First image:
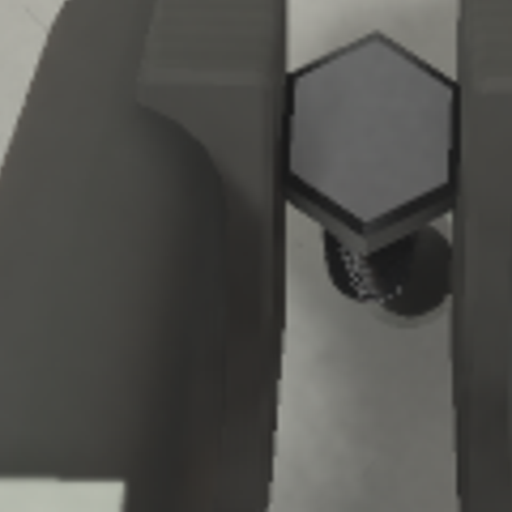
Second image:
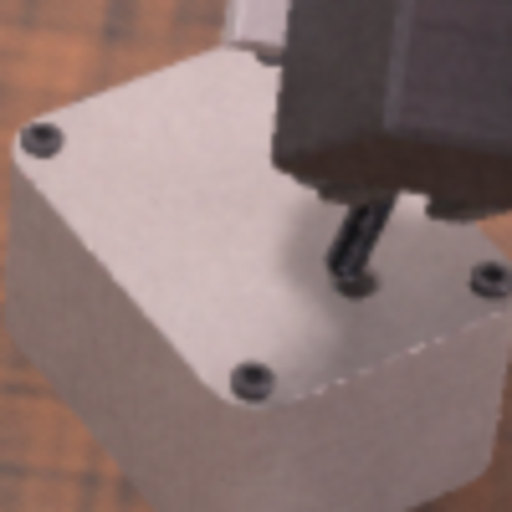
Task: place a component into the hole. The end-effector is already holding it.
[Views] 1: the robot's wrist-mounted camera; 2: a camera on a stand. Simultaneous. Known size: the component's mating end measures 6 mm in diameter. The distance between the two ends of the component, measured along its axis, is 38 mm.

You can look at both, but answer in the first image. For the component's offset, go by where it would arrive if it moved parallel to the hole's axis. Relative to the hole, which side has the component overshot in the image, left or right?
Left
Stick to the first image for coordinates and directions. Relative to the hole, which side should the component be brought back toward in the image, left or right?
Right
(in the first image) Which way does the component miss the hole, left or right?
left
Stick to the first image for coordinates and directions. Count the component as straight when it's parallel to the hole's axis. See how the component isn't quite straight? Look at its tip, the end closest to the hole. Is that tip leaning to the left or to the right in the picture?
Left
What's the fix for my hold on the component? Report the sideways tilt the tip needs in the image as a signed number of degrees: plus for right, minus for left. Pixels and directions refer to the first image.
14°
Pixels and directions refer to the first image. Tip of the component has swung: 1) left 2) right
1
